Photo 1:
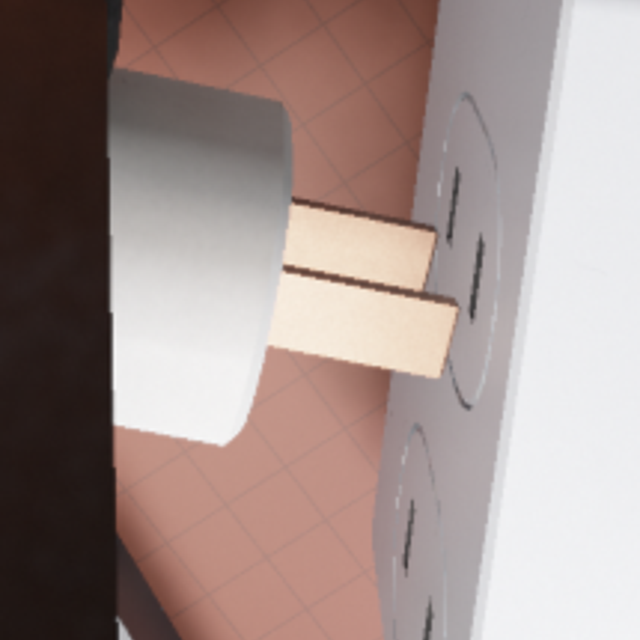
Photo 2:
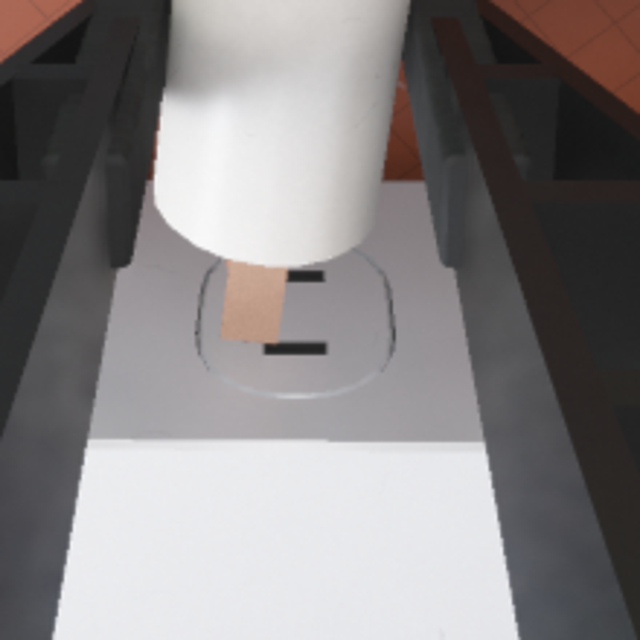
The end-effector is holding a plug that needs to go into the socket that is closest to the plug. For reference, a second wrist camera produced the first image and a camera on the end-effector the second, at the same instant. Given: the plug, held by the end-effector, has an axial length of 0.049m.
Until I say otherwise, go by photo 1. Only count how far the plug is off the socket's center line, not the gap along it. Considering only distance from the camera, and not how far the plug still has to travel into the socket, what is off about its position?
It is too far from the camera
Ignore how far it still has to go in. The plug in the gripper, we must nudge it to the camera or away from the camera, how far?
To the camera, 2 mm.
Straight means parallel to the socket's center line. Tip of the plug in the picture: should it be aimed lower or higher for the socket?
higher
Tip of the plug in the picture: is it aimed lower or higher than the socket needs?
lower
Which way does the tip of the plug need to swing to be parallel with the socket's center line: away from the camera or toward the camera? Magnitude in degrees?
2.9 deg toward
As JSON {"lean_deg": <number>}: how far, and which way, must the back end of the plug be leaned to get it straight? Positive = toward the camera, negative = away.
{"lean_deg": -2.9}
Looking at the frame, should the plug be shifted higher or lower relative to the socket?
Higher
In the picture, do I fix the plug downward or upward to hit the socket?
Fix it upward in the picture.
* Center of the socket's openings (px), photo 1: (464, 240)
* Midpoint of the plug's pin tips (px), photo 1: (440, 298)
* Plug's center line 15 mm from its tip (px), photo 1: (271, 264)
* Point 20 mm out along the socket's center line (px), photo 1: (232, 220)
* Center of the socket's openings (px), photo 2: (295, 310)
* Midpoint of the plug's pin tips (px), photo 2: (250, 302)
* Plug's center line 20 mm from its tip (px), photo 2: (269, 150)
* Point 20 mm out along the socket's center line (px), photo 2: (295, 159)
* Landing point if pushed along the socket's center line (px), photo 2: (250, 312)
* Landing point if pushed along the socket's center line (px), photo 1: (457, 299)
